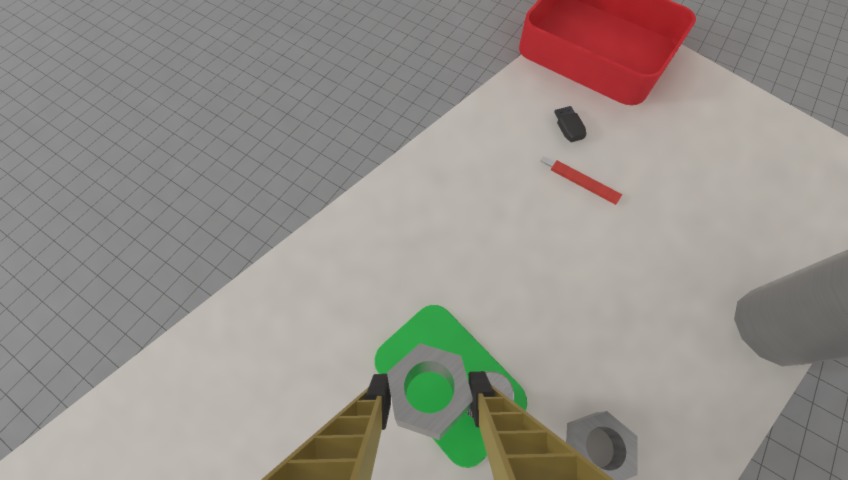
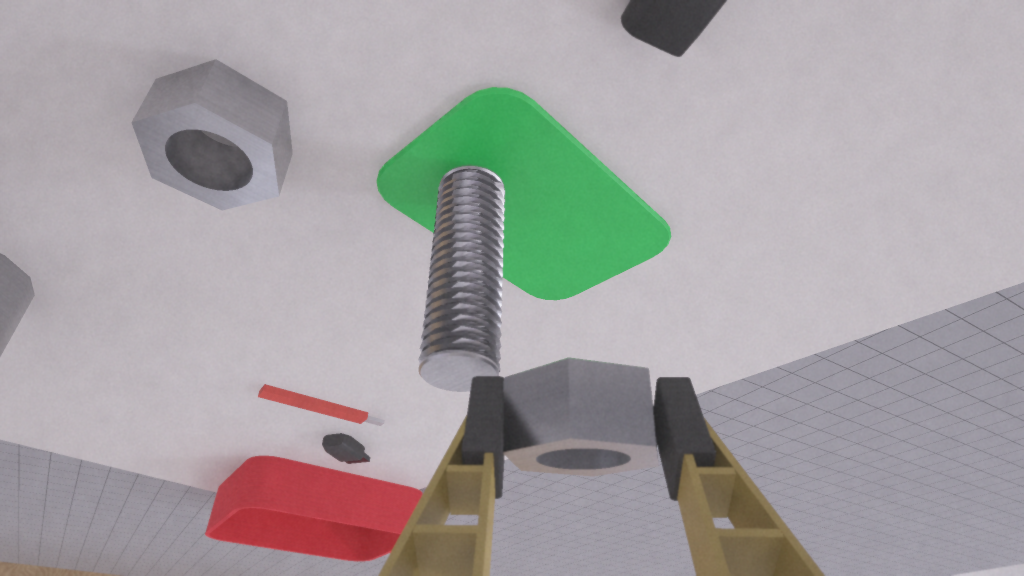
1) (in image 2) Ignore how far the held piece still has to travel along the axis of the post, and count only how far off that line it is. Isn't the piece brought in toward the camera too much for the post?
Yes
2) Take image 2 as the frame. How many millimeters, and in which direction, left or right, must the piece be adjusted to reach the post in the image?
28.6 mm, left
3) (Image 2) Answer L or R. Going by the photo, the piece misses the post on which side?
R
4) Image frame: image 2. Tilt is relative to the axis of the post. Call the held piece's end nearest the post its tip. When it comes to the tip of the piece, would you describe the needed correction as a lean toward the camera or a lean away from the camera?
Away
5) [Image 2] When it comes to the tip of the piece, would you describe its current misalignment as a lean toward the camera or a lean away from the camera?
Toward
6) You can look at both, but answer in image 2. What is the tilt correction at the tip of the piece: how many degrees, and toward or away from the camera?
8° away from the camera
